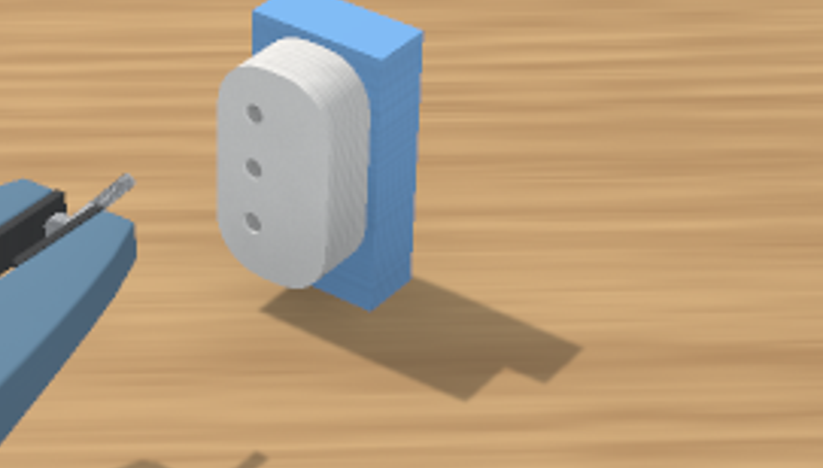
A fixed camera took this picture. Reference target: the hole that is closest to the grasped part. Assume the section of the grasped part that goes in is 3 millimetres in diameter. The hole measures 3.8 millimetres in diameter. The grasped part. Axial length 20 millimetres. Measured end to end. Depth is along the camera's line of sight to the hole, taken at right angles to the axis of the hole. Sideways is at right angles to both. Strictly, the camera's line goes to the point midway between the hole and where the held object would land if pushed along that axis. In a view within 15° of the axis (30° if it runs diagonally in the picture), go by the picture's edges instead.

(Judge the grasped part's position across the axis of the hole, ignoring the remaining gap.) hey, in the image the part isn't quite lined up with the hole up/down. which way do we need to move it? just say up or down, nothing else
down
